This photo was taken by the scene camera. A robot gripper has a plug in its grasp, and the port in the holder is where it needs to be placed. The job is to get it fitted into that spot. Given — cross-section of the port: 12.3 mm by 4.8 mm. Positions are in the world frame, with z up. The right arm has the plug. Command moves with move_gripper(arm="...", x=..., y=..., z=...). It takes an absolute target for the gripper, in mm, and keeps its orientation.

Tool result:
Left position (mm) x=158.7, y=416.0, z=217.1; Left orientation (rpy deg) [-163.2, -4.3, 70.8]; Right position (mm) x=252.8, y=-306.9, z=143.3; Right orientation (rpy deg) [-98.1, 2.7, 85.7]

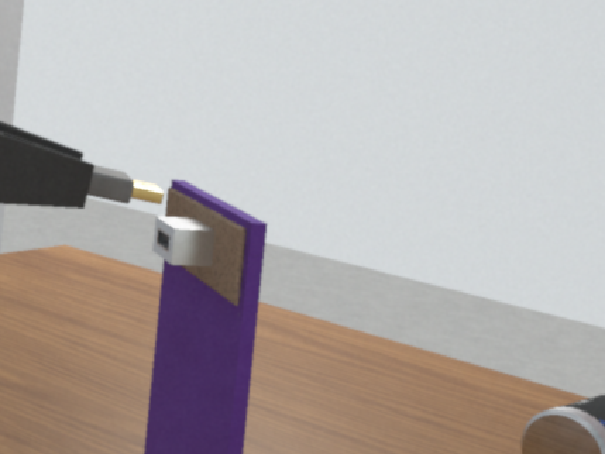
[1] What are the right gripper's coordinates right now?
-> x=252.8, y=-306.9, z=143.3

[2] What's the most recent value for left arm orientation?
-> [-163.2, -4.3, 70.8]
